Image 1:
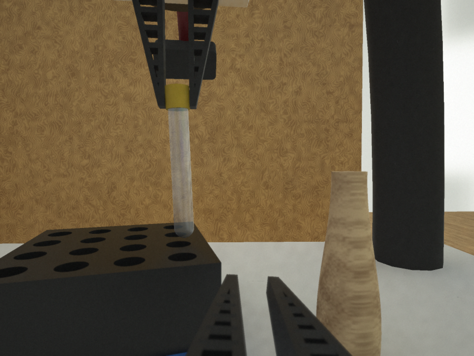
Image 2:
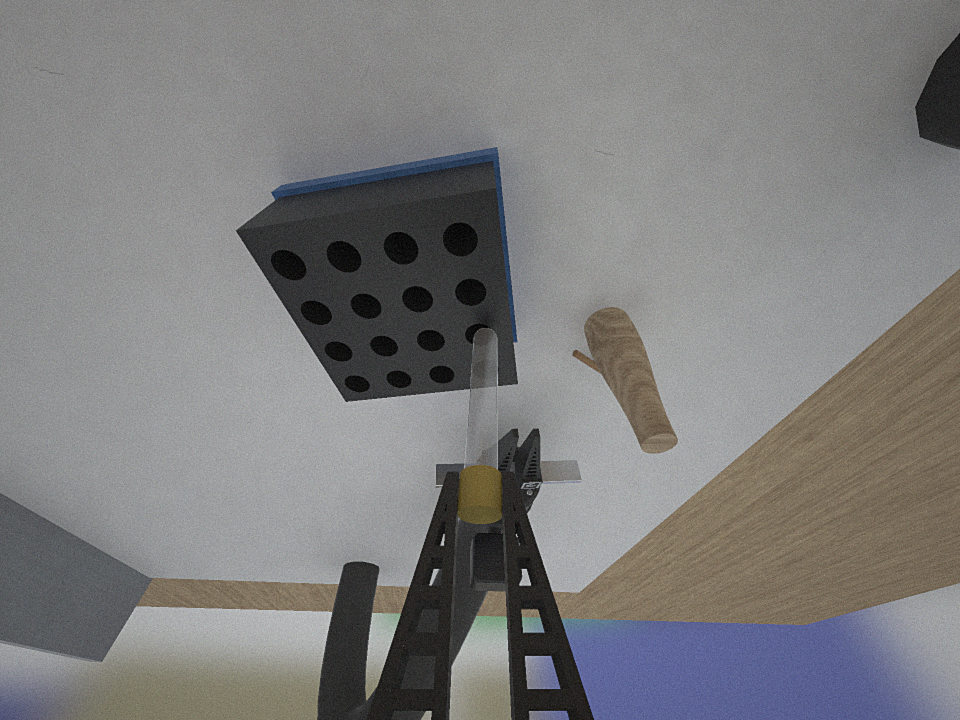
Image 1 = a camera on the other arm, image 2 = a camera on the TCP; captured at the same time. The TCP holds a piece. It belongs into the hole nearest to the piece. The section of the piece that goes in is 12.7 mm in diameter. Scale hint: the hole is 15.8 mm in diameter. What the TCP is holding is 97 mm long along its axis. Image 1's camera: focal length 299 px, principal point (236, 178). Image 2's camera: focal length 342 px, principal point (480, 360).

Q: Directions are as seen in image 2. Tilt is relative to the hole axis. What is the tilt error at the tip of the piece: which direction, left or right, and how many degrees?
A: Right, 2°
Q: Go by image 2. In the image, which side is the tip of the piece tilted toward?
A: Right
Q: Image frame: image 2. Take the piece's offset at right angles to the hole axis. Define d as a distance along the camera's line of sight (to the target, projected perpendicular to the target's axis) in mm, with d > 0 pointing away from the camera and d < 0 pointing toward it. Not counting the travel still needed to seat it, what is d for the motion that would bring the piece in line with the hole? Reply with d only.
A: 4
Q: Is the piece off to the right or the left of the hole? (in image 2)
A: It's off to the right.
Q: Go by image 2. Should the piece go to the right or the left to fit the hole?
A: It should go to the left.
